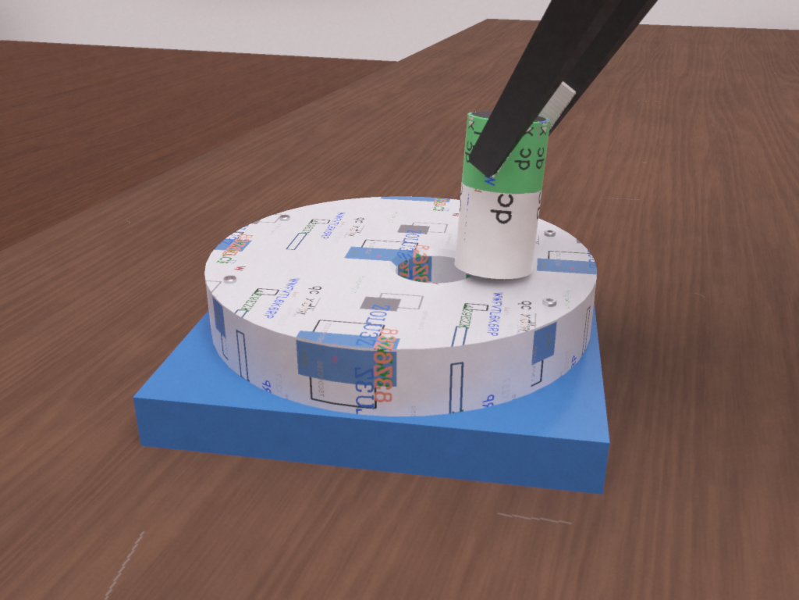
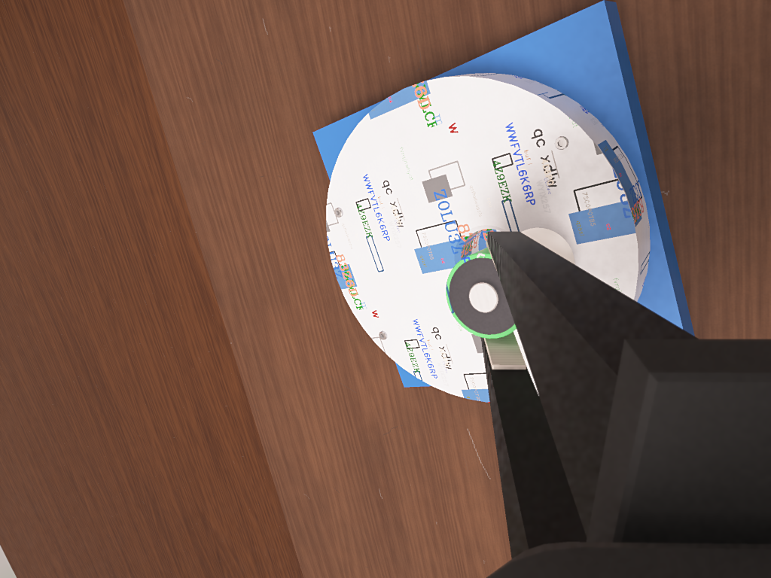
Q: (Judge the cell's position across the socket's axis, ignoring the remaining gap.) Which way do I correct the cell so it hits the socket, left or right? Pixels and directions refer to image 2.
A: left

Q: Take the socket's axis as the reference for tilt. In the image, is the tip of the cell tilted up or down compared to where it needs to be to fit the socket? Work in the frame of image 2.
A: down

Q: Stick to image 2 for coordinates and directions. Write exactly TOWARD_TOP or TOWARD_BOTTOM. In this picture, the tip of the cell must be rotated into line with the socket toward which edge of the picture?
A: TOWARD_TOP

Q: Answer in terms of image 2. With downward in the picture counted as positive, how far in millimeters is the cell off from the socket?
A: -5.1 mm
